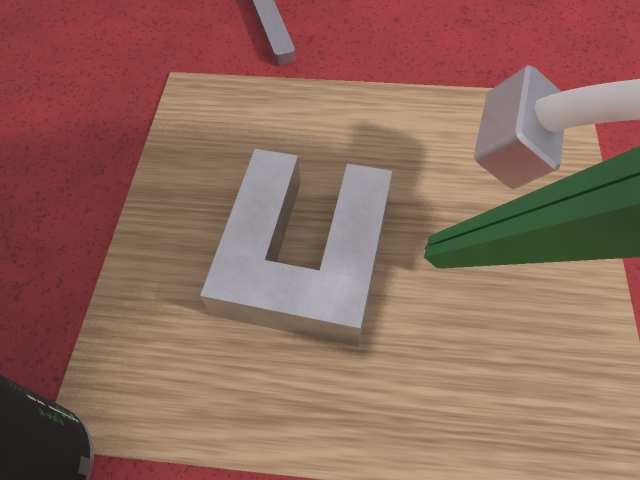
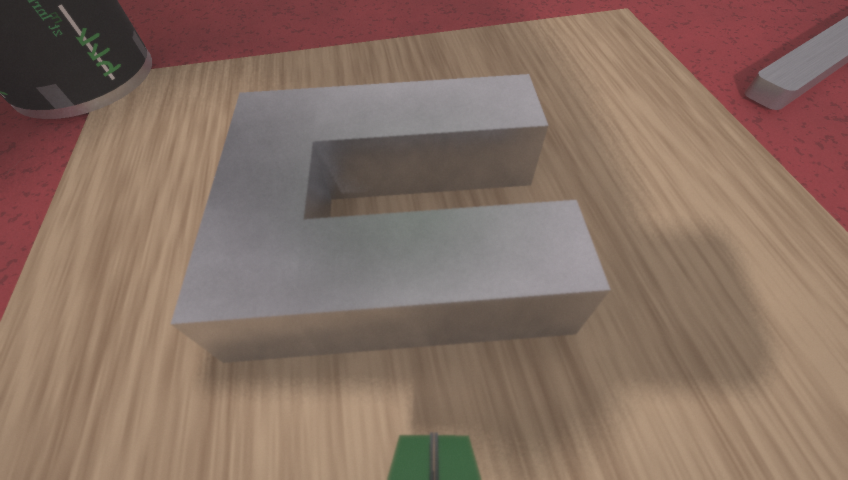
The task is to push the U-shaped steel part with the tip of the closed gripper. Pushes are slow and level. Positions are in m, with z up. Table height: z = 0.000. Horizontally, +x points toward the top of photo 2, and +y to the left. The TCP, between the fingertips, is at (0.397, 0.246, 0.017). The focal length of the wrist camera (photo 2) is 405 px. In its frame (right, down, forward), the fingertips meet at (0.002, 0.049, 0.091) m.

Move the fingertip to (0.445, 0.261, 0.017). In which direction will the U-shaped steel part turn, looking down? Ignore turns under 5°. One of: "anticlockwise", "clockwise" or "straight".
straight

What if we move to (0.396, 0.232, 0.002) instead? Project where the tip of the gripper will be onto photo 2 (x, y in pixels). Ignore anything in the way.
(489, 469)
